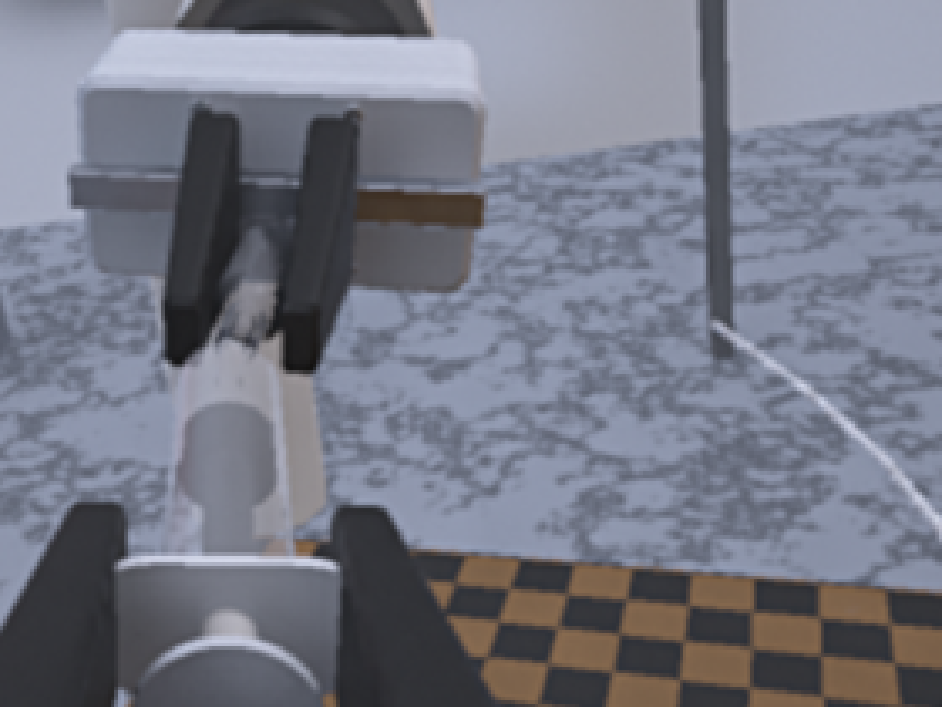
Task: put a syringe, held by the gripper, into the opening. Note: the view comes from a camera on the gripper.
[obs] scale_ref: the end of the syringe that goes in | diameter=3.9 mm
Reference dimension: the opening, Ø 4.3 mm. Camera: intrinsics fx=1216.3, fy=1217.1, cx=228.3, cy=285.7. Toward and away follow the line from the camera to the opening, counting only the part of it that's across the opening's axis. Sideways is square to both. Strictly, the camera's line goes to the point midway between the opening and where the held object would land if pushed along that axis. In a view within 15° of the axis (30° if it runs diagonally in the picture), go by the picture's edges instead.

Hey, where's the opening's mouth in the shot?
(235, 345)

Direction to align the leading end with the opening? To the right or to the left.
Right

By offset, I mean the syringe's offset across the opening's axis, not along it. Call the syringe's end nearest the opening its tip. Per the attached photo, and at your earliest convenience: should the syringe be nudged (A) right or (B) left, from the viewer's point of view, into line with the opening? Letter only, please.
A

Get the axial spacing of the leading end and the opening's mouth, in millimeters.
8.0 mm

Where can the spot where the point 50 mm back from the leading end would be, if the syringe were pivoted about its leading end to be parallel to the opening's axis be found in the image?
(180, 466)

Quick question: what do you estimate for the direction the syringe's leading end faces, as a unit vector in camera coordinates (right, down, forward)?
[0.00, -0.35, 0.93]

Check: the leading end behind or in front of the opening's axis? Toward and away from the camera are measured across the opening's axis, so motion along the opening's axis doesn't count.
In front

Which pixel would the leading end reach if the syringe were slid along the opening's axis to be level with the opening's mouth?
(234, 331)

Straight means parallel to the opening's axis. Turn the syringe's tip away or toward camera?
away

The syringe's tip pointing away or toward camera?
toward

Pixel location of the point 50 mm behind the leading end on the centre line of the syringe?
(228, 498)

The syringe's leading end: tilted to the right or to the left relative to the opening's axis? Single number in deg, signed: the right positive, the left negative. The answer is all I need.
-8.4

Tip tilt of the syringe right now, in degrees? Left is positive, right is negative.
+8.4°
